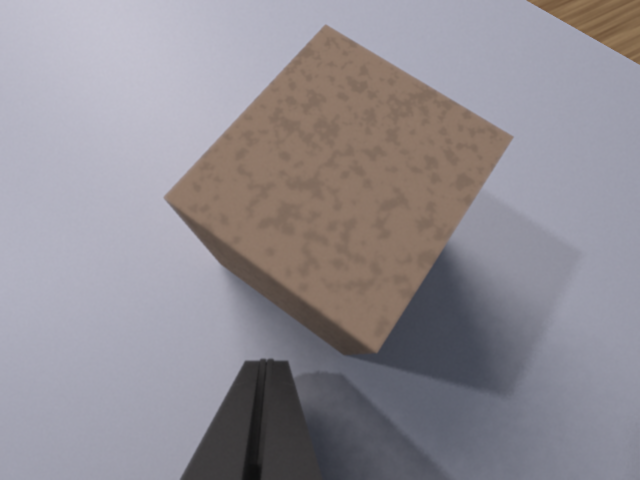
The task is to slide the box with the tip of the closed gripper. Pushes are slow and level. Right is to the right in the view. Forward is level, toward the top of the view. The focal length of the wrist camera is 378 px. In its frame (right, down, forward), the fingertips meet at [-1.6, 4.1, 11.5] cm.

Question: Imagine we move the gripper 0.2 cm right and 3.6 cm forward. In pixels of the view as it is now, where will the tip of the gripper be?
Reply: [277, 260]

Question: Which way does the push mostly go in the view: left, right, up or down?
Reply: up

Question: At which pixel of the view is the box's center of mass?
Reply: [335, 214]

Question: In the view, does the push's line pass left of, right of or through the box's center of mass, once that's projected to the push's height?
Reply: Left of it

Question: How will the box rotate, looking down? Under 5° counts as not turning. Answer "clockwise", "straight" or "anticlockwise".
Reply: clockwise
